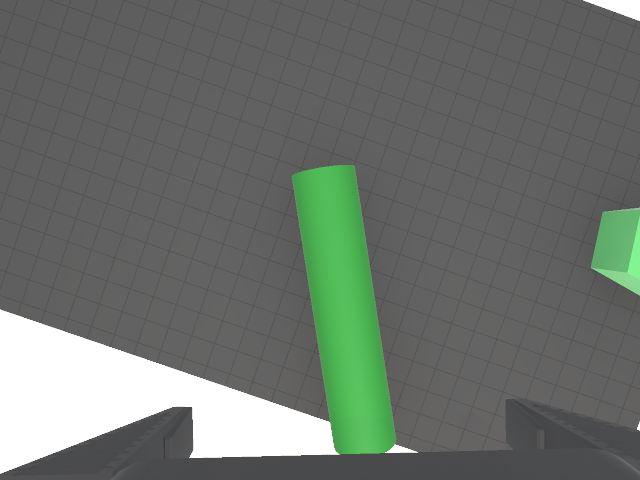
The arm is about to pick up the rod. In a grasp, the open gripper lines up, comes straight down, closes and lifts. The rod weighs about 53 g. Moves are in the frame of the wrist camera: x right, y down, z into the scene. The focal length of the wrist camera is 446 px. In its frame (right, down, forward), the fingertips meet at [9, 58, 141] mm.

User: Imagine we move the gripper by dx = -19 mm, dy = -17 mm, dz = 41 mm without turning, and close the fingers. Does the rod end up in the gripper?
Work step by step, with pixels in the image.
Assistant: Open fingertips: [174, 343] and [416, 337]
Their height above the table: 13 mm
Way in: clear.
The fingers overlap it by 13 mm from their tips.
Width at the pads: 25 mm
Once gripped, the pads press on it about 5° from head-on.
Weight: about 53 g
Center of mass: [344, 307], 13 mm horizontally from the middle of where it's gripped
The pads can hold that.
Answer: Yes

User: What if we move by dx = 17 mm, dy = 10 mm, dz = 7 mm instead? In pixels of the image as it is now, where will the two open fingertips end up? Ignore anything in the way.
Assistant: [251, 449] and [547, 442]

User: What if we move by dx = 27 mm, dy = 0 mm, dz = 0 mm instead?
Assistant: [278, 428] and [589, 420]

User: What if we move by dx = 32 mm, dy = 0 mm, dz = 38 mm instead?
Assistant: [301, 388] and [545, 382]
